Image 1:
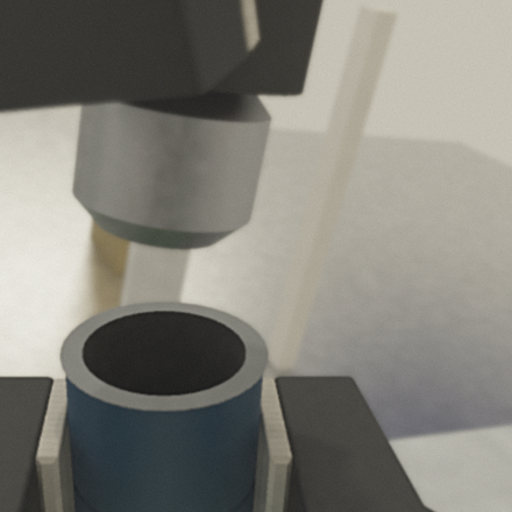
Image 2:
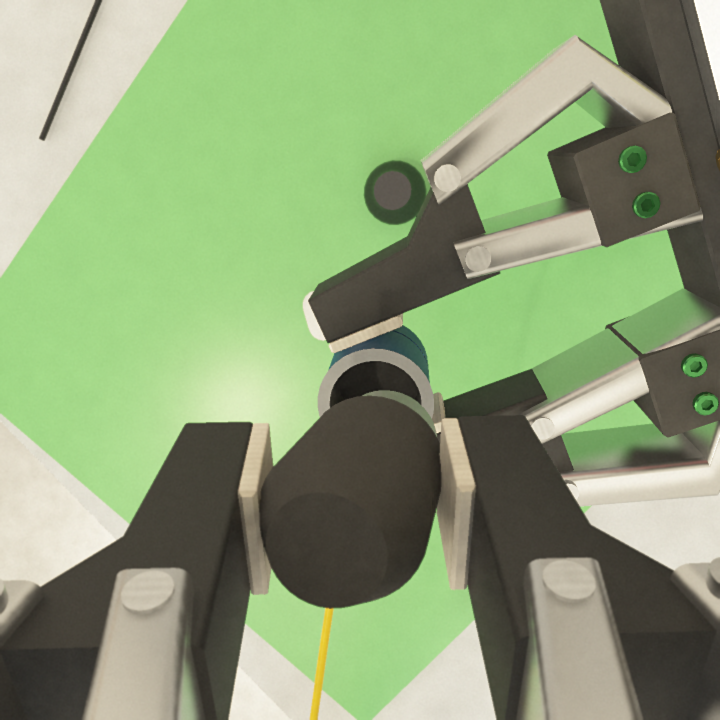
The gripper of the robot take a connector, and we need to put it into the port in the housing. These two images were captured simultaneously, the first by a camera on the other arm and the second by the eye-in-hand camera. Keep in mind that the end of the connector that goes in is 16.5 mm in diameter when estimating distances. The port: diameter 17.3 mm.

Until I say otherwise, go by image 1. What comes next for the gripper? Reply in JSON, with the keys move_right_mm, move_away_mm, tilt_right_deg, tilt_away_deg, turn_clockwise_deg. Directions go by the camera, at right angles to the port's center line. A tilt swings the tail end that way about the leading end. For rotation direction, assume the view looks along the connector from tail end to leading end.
{"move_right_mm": 0.6, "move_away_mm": 3.0, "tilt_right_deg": -9, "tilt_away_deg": -5, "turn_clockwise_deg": 0}
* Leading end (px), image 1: [157, 228]
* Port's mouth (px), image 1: [164, 349]
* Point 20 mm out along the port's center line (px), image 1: [164, 164]
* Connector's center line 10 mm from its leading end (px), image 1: [175, 118]
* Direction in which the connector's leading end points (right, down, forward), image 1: [-0.15, 0.90, 0.40]
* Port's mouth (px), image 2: [375, 404]
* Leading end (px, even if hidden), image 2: [389, 434]
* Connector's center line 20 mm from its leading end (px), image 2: [364, 480]
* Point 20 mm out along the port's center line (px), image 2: [369, 451]
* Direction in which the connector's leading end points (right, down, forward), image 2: [0.21, -0.21, 0.96]
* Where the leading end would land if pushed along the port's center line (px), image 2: [391, 401]
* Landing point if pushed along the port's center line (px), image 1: [158, 365]
